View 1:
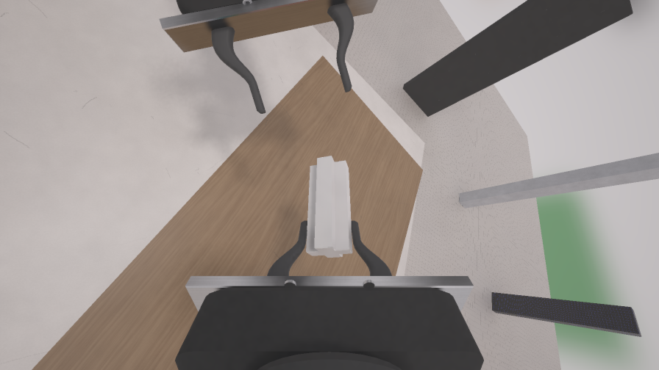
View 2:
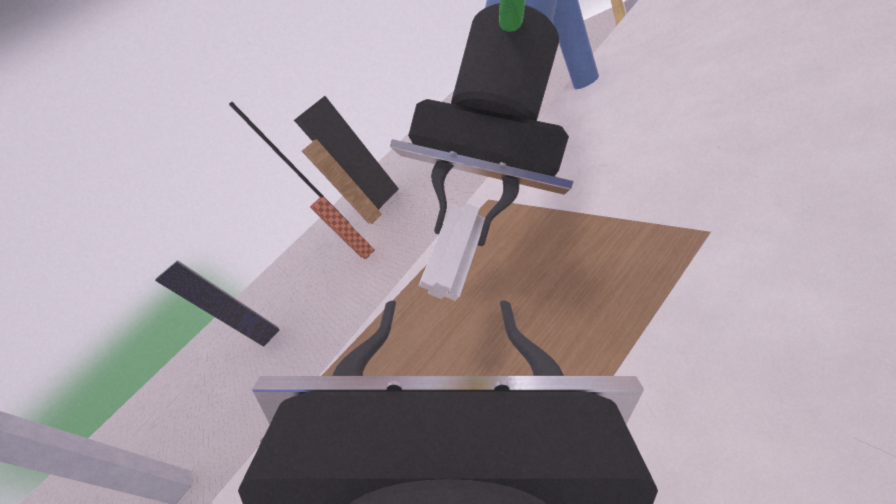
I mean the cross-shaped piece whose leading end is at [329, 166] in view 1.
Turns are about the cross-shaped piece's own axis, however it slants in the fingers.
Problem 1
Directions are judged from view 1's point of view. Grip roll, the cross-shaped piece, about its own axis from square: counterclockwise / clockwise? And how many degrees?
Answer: Counterclockwise, 16°

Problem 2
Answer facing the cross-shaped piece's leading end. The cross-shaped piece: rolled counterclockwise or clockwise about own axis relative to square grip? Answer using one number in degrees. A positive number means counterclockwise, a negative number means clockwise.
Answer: -16
